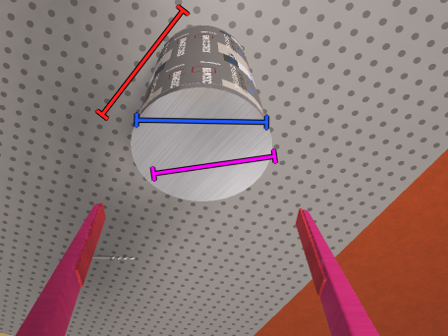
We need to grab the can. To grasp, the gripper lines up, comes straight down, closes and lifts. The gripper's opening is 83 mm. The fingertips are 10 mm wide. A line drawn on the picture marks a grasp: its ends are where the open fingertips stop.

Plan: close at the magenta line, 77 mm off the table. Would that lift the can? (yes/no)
no
